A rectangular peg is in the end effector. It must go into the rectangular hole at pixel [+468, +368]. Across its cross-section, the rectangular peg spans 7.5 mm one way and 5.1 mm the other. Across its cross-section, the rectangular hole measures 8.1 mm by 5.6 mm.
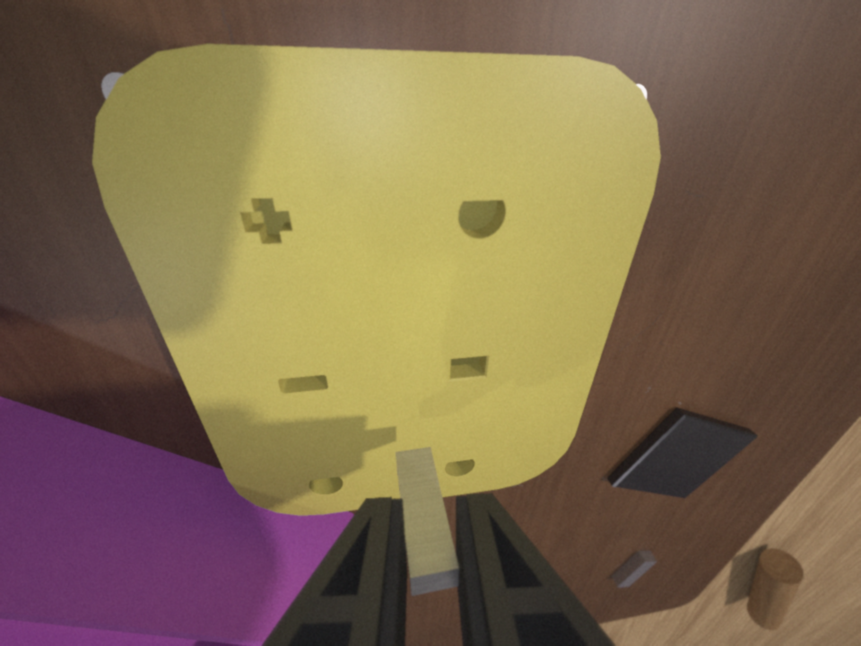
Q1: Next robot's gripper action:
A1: Swing the rectangular peg's rear end 4.0 degrees further from the camera, pivoting on its tip. Move the rectangular peg 16.4 mm to the right and 12.0 mm nearer to the camera. Then guide it straight in.
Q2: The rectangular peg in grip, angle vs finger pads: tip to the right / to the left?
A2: left
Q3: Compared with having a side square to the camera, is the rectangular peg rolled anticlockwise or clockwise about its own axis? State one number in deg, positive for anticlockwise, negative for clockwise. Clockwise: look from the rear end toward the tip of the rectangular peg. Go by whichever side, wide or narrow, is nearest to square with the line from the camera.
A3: -4.7
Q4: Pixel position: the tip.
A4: (413, 457)
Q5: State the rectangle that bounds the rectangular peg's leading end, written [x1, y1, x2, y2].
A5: [395, 446, 431, 468]
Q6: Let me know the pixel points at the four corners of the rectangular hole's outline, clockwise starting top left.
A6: (451, 360), (487, 356), (485, 376), (450, 380)
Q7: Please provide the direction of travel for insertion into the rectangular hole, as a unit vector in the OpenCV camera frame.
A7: [-0.16, -0.52, 0.84]
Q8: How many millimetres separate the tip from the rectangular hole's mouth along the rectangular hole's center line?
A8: 9.7 mm
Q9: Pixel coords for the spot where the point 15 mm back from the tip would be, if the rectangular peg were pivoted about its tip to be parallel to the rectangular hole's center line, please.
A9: (423, 527)
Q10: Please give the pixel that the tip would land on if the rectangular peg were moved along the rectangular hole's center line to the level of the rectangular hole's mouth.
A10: (408, 423)
